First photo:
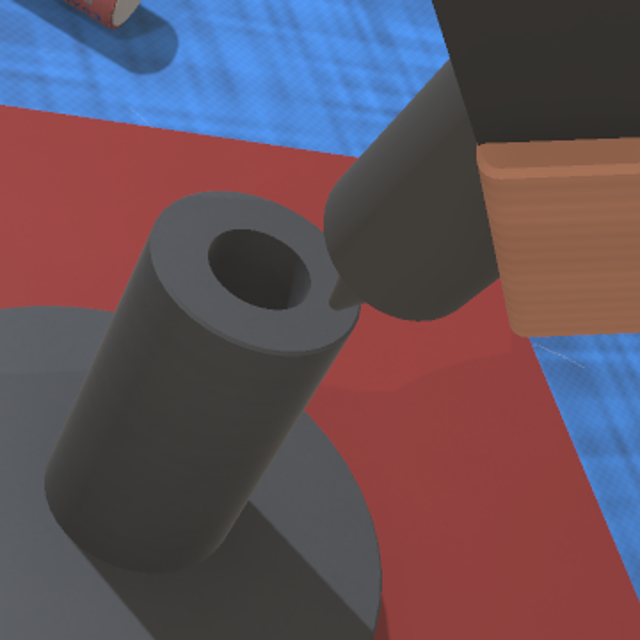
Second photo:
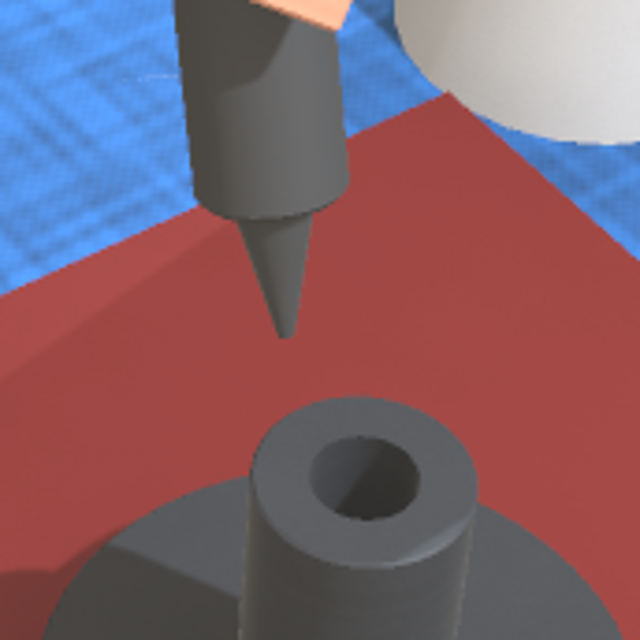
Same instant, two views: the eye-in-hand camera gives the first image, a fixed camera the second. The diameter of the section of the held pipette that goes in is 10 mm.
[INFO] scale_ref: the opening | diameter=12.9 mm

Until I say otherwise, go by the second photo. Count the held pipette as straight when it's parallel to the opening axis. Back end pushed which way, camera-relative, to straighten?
Toward the camera.
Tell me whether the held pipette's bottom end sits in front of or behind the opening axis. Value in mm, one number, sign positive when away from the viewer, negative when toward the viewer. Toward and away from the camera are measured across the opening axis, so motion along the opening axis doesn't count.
11
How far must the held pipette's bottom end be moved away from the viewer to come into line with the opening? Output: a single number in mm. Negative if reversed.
-11
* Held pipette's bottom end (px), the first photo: (337, 302)
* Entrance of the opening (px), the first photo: (260, 268)
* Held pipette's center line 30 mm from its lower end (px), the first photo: (455, 193)
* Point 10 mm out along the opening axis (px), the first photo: (290, 212)
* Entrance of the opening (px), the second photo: (364, 477)
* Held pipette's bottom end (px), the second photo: (286, 334)
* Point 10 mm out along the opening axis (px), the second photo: (371, 418)
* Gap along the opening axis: 11 mm
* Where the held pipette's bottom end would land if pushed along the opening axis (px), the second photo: (280, 402)
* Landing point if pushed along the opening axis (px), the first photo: (299, 365)
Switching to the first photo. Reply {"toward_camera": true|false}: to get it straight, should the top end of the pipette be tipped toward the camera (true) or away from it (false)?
{"toward_camera": false}
